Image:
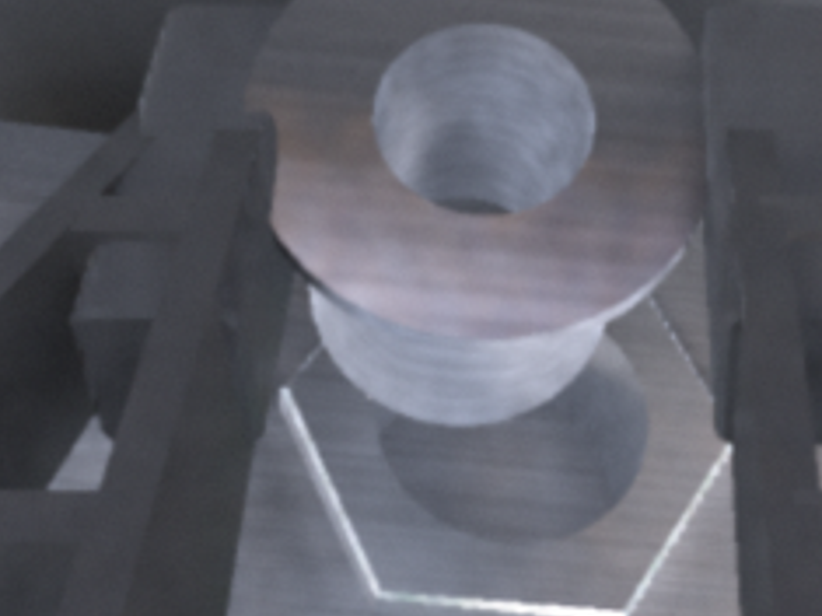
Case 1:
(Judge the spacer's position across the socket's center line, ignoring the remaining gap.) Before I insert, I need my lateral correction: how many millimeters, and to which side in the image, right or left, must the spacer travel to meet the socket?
6.7 mm, right
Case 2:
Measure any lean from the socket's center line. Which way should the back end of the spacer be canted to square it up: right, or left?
It should be canted right.
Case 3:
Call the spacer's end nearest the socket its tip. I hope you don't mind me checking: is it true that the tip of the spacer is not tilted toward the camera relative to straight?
Yes
